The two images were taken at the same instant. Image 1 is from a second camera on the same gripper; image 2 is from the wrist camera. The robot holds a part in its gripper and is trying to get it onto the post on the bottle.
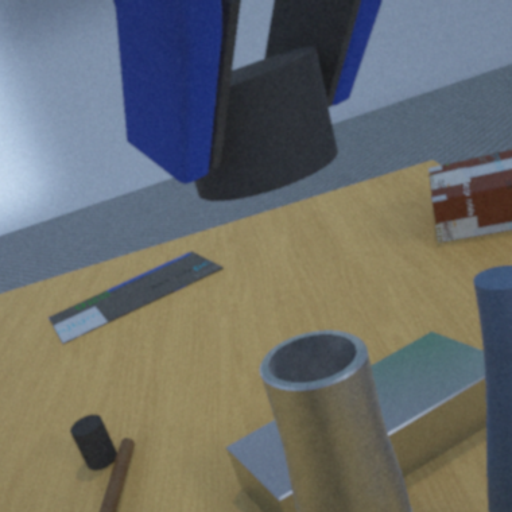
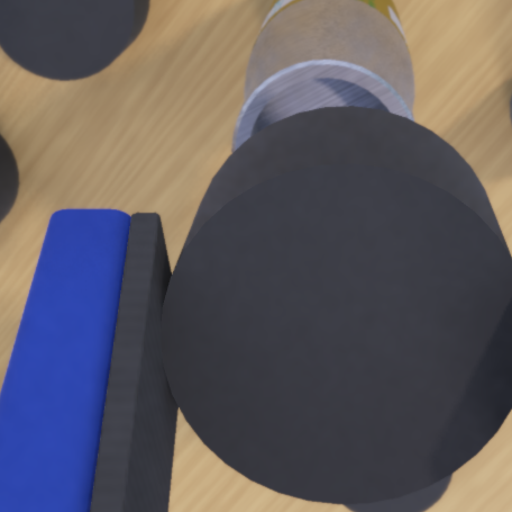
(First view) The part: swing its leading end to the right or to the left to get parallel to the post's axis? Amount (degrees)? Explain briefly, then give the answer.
Leading end at (266, 173)
20 mm back along its center line: (239, 76)
If it were straight, that would be at (239, 76)
The difference has a component of 0.0 px to the right
At about 5.29 px/mm, that's 0.0 / 5.29 = 0.0 mm
Its rear end leans asin(0.0 / 20) = 0° that way
Answer: 0°
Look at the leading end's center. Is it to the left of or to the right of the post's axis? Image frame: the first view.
right
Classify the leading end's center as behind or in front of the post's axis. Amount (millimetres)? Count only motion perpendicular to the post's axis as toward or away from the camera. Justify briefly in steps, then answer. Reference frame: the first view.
The first view: leading end at (266, 173), post at (311, 357)
The second view: leading end at (345, 256), post at (325, 154)
Let g be the gap along the axis, d the offset away from the first view's camera, and s the offset to the right in the first view
s ≈ 1.0 mm
In the first view it looks 39.4 mm out along the axis: 0.86 g + 0.52 d = 39.4
In the second view it looks 9.6 mm out along the axis: 0.25 g - 0.78 d + 0.58 s = 9.6
Solving: g = 44.2 mm, d = 2.6 mm
Answer: behind, 2.6 mm
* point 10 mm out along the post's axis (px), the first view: (301, 320)
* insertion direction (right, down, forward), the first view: [0.34, 0.85, 0.39]
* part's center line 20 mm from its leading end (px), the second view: (345, 341)
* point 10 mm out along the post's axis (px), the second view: (324, 175)
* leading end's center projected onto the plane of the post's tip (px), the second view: (345, 143)
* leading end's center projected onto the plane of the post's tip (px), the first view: (313, 350)
